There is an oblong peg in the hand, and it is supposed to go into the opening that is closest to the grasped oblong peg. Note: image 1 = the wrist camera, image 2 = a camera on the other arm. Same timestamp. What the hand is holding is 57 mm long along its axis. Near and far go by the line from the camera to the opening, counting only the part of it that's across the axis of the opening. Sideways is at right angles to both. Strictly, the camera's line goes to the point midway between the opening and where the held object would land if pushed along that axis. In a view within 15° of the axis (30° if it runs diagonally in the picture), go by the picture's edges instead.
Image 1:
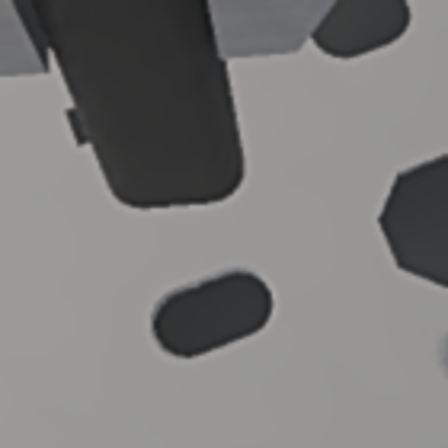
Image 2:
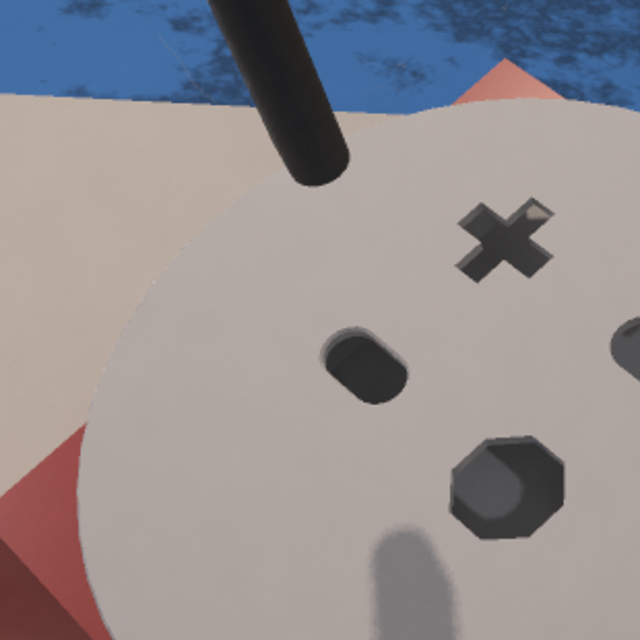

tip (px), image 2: [309, 144]
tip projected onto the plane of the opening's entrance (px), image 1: [200, 267]
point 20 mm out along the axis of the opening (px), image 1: [202, 271]
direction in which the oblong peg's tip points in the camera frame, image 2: [0.24, 0.49, 0.84]
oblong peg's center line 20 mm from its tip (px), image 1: [156, 104]
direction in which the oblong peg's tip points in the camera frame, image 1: [0.02, 0.30, 0.95]
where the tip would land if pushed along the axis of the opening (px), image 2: [396, 341]
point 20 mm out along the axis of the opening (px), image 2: [320, 274]

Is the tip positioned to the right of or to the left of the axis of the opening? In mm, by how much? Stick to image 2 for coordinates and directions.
5.0 mm right

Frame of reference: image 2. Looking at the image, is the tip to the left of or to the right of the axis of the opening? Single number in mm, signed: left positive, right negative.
-5.0
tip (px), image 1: [175, 169]

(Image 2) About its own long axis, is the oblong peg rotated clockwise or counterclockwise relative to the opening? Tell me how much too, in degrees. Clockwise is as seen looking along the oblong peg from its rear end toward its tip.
17 deg clockwise
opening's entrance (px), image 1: [213, 313]
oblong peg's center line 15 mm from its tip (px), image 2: [268, 49]
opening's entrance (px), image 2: [364, 365]
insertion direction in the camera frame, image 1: [0.01, 0.30, 0.95]
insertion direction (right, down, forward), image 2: [0.24, 0.48, 0.85]

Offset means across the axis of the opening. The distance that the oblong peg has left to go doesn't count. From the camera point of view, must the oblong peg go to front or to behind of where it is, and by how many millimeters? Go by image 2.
To front, 1.3 mm

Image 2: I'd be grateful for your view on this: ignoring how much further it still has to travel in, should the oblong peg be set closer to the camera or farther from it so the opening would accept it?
closer
